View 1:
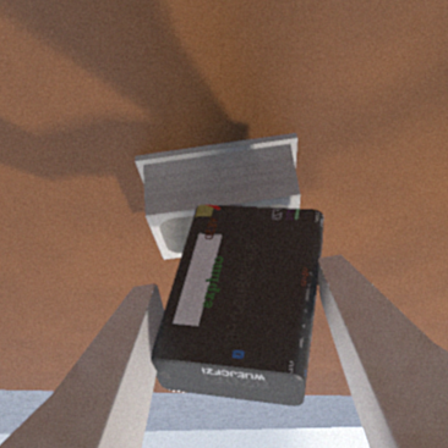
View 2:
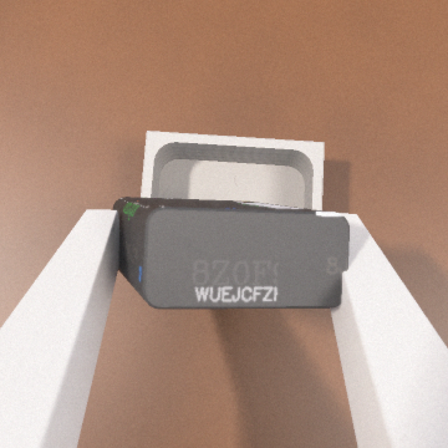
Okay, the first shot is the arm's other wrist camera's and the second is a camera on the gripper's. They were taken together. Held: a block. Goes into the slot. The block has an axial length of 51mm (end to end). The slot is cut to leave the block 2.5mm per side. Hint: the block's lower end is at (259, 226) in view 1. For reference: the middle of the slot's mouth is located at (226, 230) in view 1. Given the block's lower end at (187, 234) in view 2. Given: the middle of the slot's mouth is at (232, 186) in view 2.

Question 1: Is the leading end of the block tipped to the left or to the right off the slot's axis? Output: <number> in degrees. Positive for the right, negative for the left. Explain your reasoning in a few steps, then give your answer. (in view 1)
Leading end at (259, 226)
50 mm back along its center line: (227, 381)
If it were straight, that would be at (284, 395)
The difference has a component of 54.7 px to the left
At about 4.09 px/mm, that's 54.7 / 4.09 = 13.4 mm
Its tail end leans asin(13.4 / 50) = 16° that way, so its leading end points to the right
Final answer: 16
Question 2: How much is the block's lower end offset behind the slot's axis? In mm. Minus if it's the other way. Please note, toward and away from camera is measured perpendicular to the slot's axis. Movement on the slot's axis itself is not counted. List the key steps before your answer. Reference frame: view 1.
Leading end at (259, 226), slot at (226, 230)
Gap along the axis ≈ 9.1 mm
Pushed straight in, it lands at (255, 200)
Its miss has a component of 25.3 px toward the viewer
Scale that way ≈ 1.8 px/mm
Offset = 25.3 / 1.8 = 14.1 mm
Final answer: -14.1
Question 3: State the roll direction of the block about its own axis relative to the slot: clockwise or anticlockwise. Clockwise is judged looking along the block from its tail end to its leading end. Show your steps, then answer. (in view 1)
Across its leading end, its midline runs from (200, 223) to (321, 230)
Matched to the slot, that would run from (200, 221) to (321, 232)
So it's rolled about 3° anticlockwise
Final answer: anticlockwise
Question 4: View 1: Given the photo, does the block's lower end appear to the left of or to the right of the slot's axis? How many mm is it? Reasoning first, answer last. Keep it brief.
Leading end at (259, 226), slot at (226, 230)
Gap along the axis ≈ 9.1 mm
Pushed straight in, it lands at (255, 200)
Its miss has a component of 33.1 px to the right
Scale that way ≈ 3.23 px/mm
Offset = 33.1 / 3.23 = 10.2 mm
Final answer: right, 10.2 mm
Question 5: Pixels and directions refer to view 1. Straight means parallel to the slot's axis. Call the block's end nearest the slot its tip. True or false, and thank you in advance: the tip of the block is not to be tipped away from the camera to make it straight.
True
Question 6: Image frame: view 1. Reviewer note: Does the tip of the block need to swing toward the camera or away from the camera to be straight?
The tip needs to swing 12° toward the camera.
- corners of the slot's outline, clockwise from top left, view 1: (156, 220), (291, 202), (289, 239), (169, 255)
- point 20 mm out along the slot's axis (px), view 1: (232, 285)
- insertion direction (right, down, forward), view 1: [-0.10, -0.92, 0.38]
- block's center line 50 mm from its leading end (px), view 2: (249, 258)
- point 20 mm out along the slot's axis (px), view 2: (233, 169)
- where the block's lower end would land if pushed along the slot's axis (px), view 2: (189, 238)
